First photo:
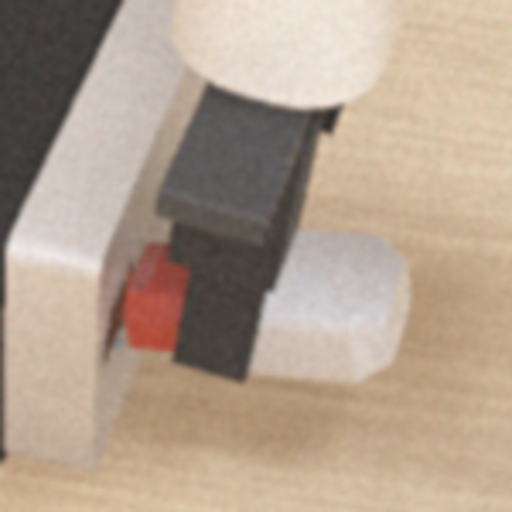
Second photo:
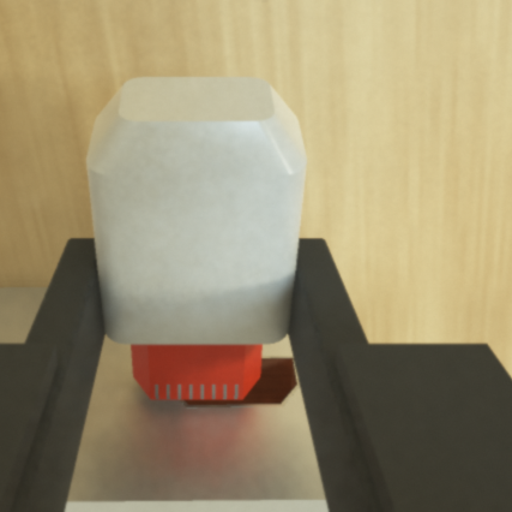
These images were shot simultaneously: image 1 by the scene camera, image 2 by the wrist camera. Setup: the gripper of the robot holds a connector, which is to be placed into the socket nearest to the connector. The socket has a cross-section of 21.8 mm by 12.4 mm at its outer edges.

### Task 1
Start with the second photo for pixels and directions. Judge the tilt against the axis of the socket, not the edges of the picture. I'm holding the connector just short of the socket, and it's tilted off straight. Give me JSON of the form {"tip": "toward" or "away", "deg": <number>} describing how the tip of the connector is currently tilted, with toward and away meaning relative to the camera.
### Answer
{"tip": "away", "deg": 10}
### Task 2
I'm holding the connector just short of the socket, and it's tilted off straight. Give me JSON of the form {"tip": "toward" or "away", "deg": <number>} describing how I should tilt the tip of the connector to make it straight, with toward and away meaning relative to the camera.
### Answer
{"tip": "toward", "deg": 10}
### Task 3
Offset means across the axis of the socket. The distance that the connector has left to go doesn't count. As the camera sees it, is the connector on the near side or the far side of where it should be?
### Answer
the near side
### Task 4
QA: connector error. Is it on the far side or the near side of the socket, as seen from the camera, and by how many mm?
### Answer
Near side, 0.8 mm
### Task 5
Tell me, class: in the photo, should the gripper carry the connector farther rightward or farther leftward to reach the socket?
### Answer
It should carry it farther rightward.
